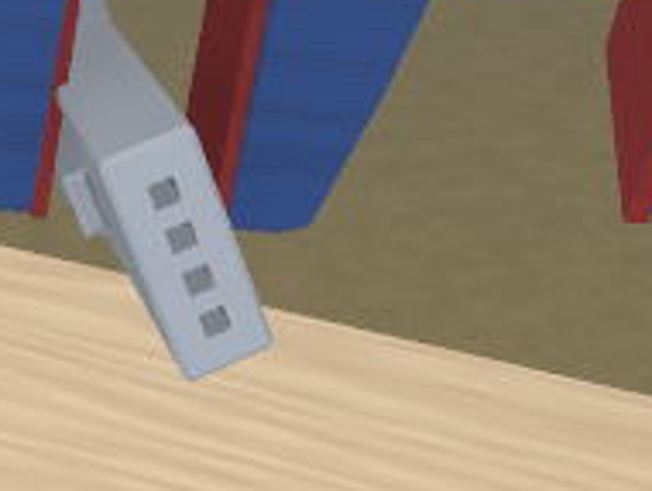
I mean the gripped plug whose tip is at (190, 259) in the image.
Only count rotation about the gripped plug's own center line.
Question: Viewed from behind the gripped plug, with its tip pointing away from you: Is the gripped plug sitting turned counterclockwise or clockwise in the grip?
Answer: clockwise
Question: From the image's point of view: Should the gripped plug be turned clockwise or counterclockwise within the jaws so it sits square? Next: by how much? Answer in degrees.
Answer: clockwise, 30°
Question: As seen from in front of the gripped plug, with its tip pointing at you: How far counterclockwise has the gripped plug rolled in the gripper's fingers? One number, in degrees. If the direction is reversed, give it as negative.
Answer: +30
